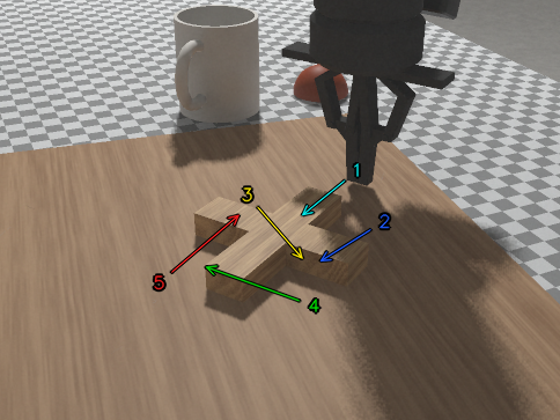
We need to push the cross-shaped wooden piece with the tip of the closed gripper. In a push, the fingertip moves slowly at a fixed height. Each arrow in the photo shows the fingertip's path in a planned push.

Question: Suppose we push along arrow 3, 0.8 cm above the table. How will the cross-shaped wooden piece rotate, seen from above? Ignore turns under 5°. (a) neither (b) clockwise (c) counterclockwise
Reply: b
